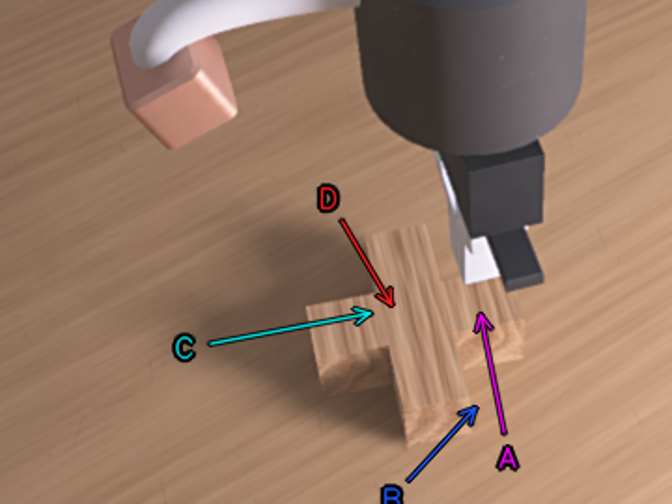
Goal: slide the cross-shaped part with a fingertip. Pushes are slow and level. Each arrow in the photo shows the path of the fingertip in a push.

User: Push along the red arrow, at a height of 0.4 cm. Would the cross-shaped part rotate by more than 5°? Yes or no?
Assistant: No
